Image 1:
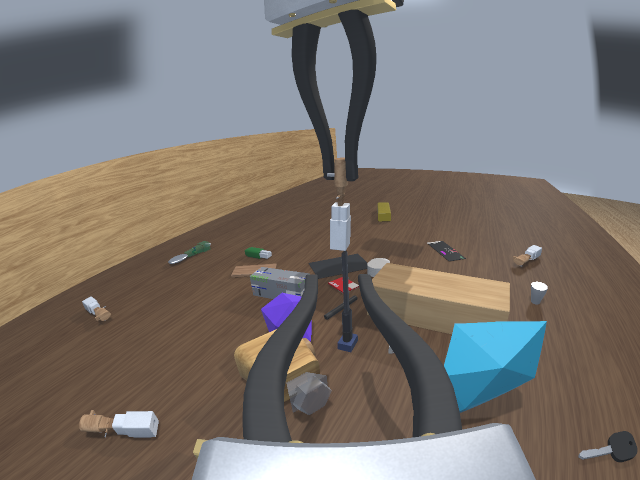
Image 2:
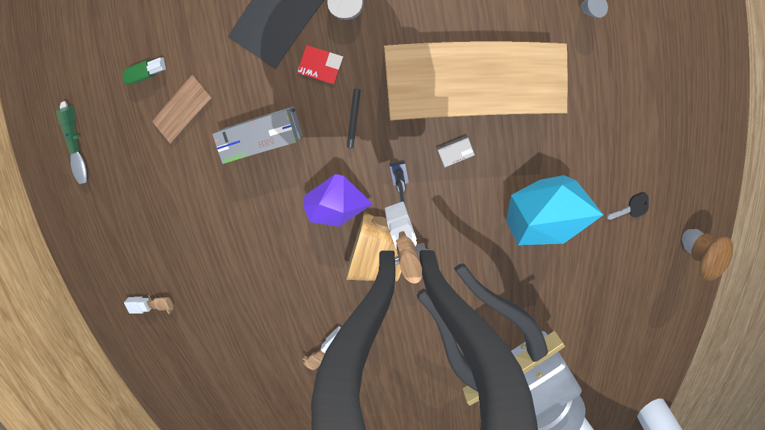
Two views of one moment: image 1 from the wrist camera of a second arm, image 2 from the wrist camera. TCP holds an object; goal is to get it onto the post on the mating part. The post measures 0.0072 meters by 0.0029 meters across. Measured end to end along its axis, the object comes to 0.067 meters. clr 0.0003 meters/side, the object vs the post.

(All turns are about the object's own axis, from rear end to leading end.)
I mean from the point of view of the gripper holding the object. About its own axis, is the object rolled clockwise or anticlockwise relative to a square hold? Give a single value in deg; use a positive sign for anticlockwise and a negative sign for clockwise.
20
